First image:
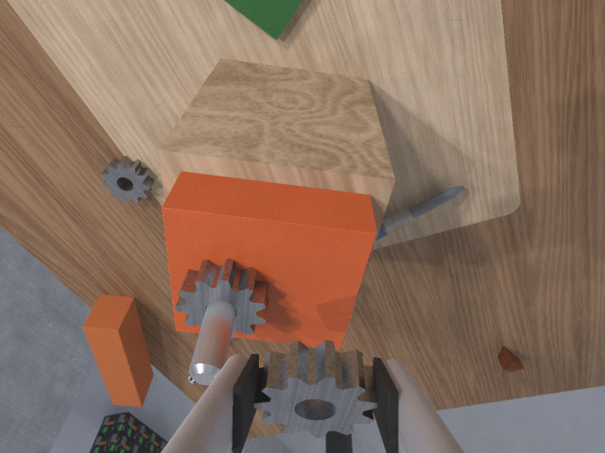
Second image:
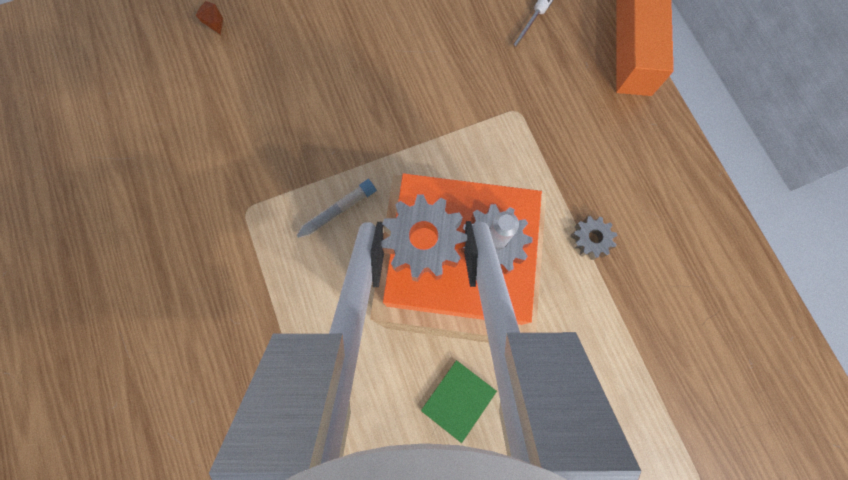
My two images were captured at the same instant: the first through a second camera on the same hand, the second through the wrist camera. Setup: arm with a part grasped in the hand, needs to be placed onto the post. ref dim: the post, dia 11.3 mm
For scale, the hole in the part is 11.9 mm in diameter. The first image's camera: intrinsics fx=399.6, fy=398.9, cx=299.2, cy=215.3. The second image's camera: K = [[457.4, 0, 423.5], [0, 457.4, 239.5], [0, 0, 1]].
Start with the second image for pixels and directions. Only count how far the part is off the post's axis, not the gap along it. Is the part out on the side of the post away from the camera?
No
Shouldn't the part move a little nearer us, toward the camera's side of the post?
No
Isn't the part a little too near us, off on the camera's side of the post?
Yes
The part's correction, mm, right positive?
31 mm
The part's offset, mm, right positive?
-31 mm
